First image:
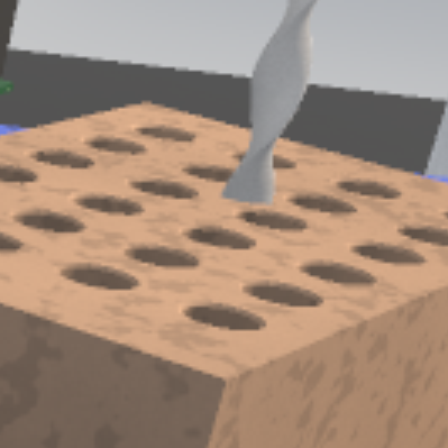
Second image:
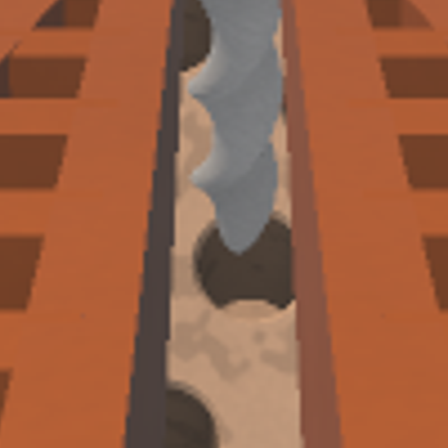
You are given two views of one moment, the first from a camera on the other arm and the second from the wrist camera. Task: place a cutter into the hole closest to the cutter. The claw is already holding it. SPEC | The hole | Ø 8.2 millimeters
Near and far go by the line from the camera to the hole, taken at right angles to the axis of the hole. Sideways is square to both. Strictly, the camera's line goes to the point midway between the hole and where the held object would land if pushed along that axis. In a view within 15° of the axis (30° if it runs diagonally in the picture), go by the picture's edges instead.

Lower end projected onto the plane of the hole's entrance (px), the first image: (236, 237)
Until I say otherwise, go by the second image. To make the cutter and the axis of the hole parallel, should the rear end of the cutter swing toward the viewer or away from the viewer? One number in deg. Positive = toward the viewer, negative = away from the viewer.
0
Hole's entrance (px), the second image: (252, 263)
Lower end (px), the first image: (246, 199)
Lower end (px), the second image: (234, 213)
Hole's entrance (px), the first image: (217, 236)
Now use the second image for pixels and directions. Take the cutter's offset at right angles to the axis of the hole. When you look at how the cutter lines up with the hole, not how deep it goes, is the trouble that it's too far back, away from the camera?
Yes
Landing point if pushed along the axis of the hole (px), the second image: (233, 235)
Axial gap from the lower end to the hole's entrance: 4.6 mm
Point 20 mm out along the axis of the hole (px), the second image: (254, 161)
